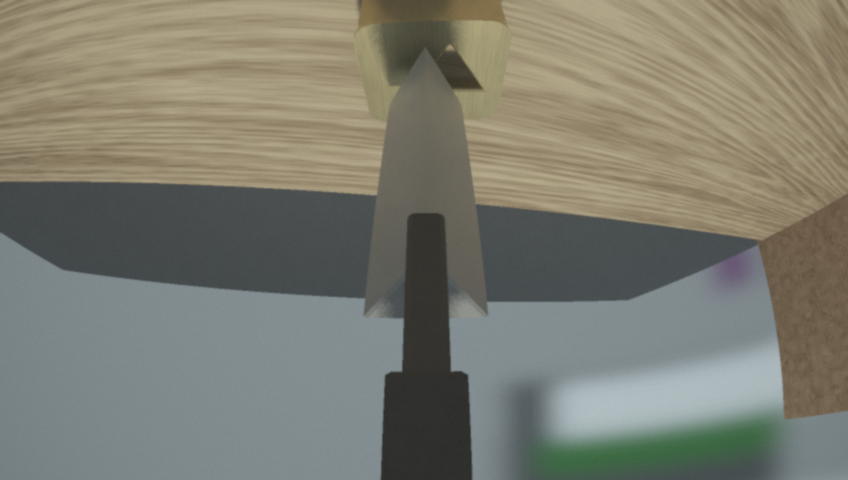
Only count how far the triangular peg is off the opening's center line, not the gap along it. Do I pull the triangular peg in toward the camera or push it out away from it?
Push it out away from the camera, 3.7 mm.

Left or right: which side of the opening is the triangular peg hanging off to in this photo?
left

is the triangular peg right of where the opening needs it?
no

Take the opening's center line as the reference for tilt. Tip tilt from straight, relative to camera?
17° away from the camera.

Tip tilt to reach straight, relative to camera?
17° toward the camera.
